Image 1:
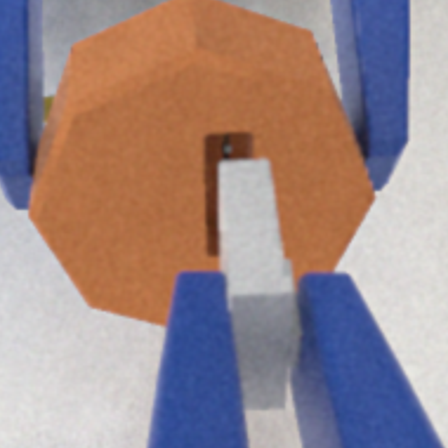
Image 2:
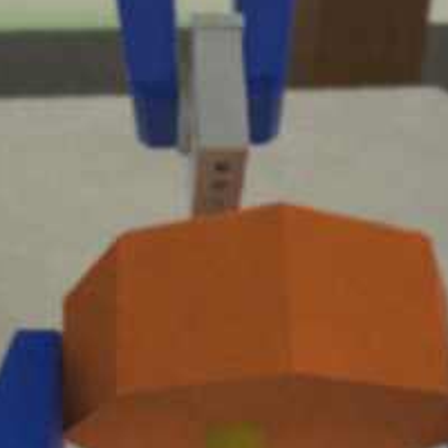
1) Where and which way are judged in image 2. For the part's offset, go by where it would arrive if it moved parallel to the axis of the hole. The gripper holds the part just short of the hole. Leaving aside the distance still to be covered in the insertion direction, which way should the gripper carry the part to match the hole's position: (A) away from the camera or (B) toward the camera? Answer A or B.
A
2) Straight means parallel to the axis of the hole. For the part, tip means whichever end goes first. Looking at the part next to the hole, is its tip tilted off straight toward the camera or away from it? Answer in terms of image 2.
Its tip is tilted off toward the camera.
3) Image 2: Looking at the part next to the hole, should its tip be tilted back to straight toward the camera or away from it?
Its tip should be tilted back away from the camera.
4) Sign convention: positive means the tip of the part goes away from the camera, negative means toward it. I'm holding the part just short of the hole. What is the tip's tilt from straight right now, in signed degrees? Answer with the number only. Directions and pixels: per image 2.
-10.3
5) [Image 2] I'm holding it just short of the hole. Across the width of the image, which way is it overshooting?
To the left.
